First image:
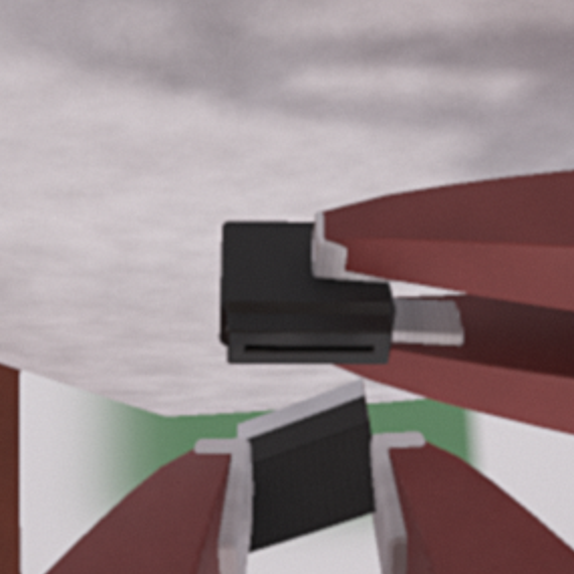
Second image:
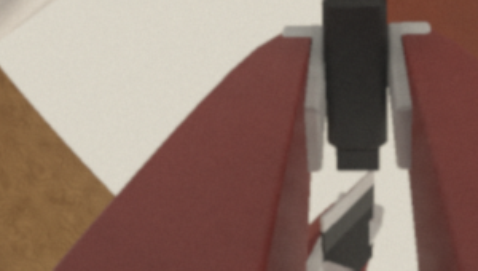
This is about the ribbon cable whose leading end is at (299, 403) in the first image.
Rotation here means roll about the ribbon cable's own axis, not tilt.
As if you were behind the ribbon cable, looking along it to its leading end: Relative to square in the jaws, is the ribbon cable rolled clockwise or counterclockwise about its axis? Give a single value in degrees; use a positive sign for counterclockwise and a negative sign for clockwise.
23
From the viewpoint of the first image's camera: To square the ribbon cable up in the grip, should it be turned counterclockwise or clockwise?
clockwise
